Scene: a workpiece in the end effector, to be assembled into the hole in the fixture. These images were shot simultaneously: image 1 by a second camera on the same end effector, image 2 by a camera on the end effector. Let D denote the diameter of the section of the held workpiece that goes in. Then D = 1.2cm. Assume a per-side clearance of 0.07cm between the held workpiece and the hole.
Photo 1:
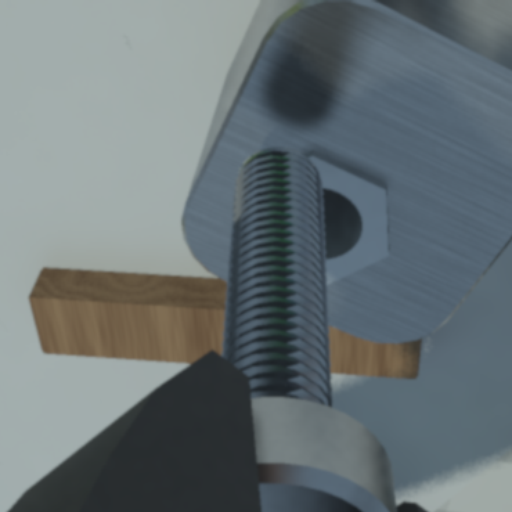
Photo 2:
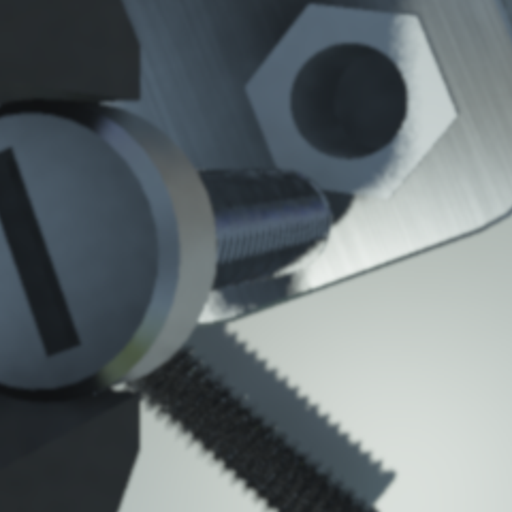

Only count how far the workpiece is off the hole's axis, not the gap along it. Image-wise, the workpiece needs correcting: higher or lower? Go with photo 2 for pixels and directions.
Higher
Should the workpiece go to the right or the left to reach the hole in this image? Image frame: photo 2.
The right
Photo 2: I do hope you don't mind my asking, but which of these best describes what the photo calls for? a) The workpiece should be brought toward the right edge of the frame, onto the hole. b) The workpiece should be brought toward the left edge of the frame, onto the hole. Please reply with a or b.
a
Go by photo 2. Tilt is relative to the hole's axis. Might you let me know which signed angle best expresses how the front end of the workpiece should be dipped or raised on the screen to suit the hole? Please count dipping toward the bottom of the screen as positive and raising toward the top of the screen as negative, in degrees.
-2.1°
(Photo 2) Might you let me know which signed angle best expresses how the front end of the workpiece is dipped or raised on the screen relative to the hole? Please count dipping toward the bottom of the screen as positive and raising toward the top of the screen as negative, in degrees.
+2.1°
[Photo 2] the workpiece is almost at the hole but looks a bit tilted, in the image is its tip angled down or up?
its tip is angled down.
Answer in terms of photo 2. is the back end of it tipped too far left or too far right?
left
